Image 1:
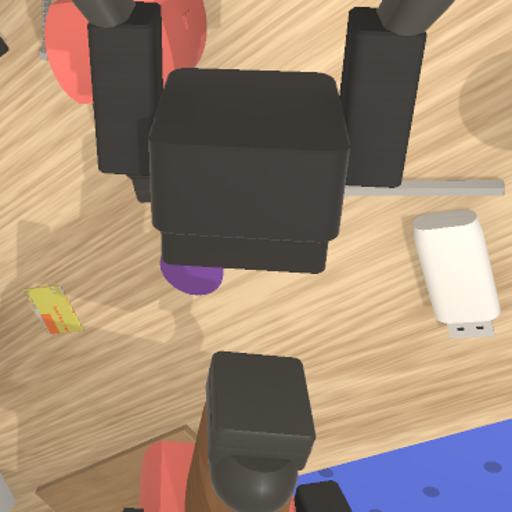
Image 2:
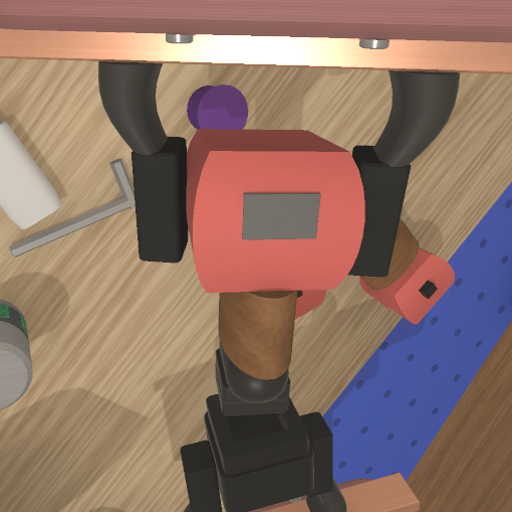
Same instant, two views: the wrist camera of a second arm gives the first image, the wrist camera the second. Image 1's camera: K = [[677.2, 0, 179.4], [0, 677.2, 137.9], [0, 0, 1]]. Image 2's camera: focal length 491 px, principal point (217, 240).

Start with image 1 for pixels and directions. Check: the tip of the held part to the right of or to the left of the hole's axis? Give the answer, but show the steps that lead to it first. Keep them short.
Tip at (262, 391), hole at (244, 221)
Gap along the axis ≈ 25.3 mm
Pushed straight in, it lands at (270, 282)
Its miss has a component of 29.1 px to the right
Scale that way ≈ 5.78 px/mm
Offset = 29.1 / 5.78 = 5.0 mm
Answer: Right
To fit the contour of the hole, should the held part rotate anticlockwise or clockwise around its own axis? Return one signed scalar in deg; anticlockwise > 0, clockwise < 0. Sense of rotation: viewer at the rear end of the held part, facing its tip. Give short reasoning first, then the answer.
Across its tip, its midline runs from (216, 387) to (308, 395)
Matched to the hole, that would run from (216, 383) to (308, 399)
So it's rolled about 6° clockwise
Answer: 6
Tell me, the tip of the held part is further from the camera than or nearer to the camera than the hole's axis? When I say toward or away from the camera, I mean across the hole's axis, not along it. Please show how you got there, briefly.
Image 1: tip at (262, 391), hole at (244, 221)
Image 2: tip at (249, 393), hole at (254, 415)
Let g be the gap along the axis, d the offset away from image 1's camera, and s the offset to the right in image 1
s ≈ 5.0 mm
In image 1 it looks 30.3 mm out along the axis: 0.82 g - 0.58 d + 0.01 s = 30.3
In image 2 it looks 5.7 mm out along the axis: 0.71 g + 0.68 d - 0.18 s = 5.7
Solving: g = 25.2 mm, d = -16.6 mm
Answer: Nearer
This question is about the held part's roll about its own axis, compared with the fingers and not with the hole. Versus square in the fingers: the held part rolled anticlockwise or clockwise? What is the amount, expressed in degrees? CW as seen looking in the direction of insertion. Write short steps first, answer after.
Across its tip, its midline runs from (216, 387) to (308, 395)
Square in the fingers, that would run from (218, 396) to (305, 386)
So it's rolled about 13° anticlockwise
Answer: Anticlockwise, 13 degrees
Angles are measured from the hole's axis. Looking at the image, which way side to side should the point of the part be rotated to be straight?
Left
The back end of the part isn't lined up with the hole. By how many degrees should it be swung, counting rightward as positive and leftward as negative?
+8°
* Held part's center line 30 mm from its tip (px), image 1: (234, 486)
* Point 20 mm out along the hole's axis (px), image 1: (240, 303)
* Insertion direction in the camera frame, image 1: [-0.01, -0.88, -0.47]
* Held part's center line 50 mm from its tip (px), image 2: (260, 222)
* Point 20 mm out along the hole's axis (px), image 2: (250, 367)
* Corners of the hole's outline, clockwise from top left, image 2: (221, 403), (271, 391), (289, 428), (235, 443)
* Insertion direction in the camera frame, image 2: [0.10, 0.90, 0.42]
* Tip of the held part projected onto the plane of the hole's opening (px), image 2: (255, 459)
